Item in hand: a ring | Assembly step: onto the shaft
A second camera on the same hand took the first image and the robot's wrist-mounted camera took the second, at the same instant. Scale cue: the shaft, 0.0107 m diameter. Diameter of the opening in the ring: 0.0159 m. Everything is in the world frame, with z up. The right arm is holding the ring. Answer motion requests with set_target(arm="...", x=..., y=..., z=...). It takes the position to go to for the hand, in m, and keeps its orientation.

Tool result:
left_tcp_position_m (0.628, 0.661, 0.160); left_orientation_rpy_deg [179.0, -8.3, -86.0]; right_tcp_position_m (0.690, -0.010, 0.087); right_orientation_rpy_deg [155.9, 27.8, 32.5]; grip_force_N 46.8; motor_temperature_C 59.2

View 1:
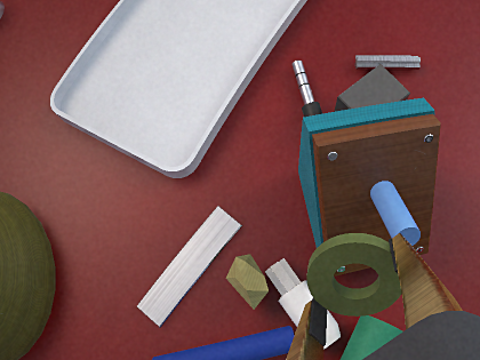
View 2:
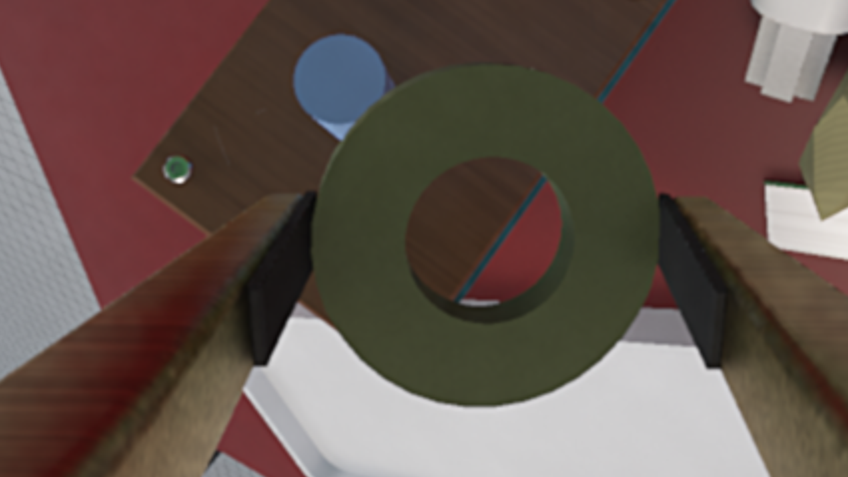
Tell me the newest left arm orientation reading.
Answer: [179.0, -8.3, -86.0]
